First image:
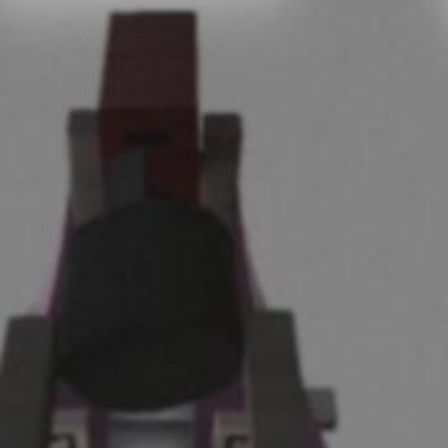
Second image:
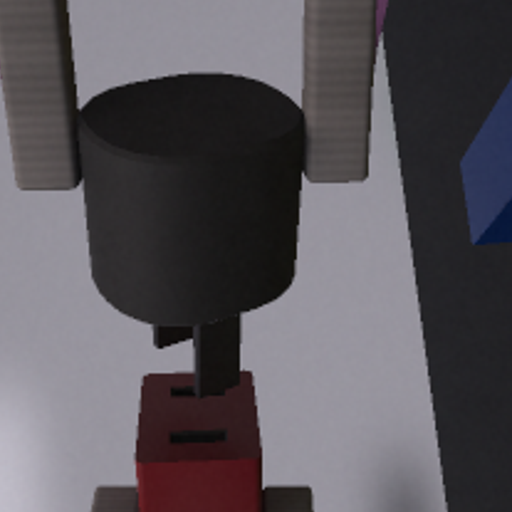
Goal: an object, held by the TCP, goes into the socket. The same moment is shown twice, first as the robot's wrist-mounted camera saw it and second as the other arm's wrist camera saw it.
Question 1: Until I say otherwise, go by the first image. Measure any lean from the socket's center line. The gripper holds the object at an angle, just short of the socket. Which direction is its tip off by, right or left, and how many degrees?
Left, 3 degrees
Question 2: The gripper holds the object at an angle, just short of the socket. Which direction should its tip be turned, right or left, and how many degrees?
Right, 3 degrees
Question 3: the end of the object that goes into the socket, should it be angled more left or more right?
right
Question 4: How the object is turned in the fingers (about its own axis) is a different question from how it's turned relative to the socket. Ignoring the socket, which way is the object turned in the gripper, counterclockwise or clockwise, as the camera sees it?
It's turned counterclockwise in the gripper.
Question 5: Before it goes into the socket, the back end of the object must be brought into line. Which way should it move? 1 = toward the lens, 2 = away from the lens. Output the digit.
1
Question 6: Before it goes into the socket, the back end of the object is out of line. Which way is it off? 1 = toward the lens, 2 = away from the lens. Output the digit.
2
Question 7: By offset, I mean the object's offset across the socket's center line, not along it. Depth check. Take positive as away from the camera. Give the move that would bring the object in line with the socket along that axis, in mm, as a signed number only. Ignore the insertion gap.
+2.6
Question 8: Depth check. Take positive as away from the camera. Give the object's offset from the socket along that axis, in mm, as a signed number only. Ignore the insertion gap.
-2.6
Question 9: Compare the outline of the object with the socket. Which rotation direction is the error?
Counterclockwise
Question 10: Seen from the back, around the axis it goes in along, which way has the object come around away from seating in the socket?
Counterclockwise
